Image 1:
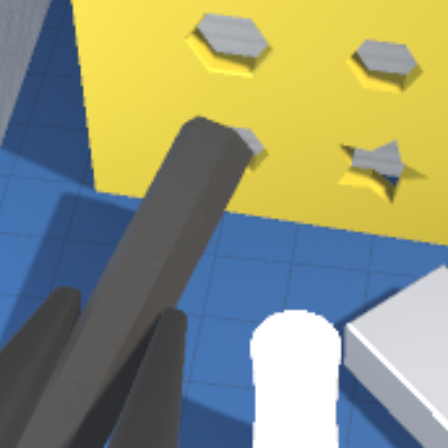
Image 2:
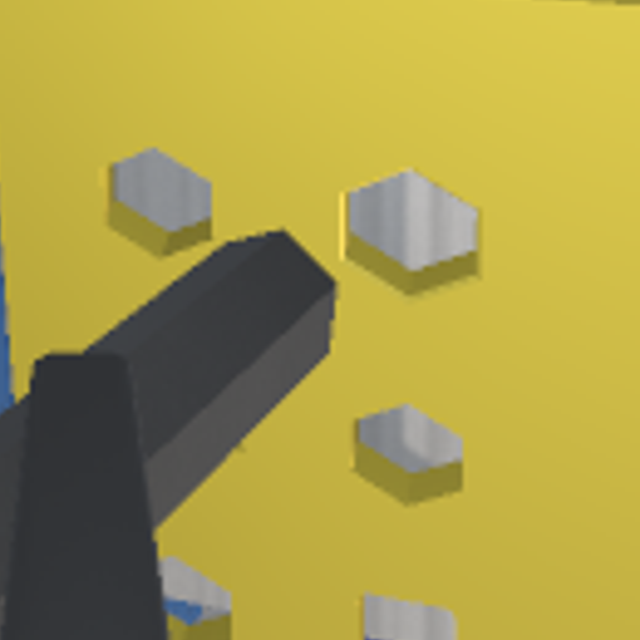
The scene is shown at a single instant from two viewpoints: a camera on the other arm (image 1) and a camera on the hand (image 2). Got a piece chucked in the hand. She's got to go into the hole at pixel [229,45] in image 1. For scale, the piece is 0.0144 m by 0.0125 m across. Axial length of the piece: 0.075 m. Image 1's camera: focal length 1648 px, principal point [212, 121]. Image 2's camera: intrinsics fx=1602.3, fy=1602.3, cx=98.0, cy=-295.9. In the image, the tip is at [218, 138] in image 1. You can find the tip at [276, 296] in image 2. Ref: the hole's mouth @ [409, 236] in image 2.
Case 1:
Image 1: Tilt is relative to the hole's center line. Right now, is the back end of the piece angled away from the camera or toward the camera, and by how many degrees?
Away from the camera, 18 degrees

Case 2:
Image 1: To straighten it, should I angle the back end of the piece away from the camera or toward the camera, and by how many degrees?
Toward the camera, 18 degrees

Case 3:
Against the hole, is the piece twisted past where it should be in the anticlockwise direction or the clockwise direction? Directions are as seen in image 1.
clockwise

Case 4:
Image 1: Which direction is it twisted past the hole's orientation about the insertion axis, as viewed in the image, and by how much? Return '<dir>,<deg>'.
clockwise,4

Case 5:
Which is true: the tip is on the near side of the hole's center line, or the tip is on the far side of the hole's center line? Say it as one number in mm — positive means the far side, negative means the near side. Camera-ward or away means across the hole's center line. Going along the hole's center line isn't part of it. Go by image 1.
11

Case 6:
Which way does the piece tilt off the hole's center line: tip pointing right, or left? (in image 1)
right

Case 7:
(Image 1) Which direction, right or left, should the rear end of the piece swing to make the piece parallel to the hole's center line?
right
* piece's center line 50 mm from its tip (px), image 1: [92, 379]
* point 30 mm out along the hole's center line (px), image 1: [190, 165]
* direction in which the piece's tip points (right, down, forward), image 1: [0.43, -0.81, 0.41]
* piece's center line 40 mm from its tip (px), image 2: [60, 486]
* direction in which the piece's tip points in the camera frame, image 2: [0.52, -0.06, 0.85]
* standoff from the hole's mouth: 12 mm
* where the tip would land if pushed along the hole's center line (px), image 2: [296, 224]
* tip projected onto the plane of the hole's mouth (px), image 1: [233, 92]
